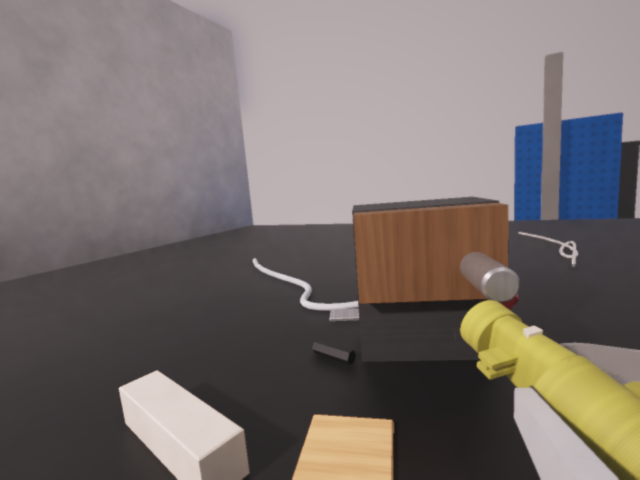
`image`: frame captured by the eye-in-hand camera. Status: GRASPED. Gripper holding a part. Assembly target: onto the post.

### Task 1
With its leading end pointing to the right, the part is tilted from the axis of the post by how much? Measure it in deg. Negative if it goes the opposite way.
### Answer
-23
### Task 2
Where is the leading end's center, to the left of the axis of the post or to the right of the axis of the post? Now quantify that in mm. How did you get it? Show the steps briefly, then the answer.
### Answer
Leading end at [481, 321], post at [501, 286]
Gap along the axis ≈ 9.7 mm
Pushed straight on, it lands at [474, 312]
Its miss has a component of 25.4 px to the left
Scale that way ≈ 2.48 px/mm
Offset = 25.4 / 2.48 = 10.2 mm
Answer: Left, 10.2 mm
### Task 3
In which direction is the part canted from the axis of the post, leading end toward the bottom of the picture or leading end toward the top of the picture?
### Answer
Up
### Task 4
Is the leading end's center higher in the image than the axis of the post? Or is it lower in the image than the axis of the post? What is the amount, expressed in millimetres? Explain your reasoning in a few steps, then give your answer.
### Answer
Leading end at [481, 321], post at [501, 286]
Gap along the axis ≈ 9.7 mm
Pushed straight on, it lands at [474, 312]
Its miss has a component of 27.4 px toward the bottom of the picture
Scale that way ≈ 2.27 px/mm
Offset = 27.4 / 2.27 = 12.1 mm
Answer: Lower, 12.1 mm
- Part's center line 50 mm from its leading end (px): [610, 428]
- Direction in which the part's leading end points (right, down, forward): [-0.28, -0.37, 0.88]
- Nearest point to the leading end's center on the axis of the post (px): [511, 293]
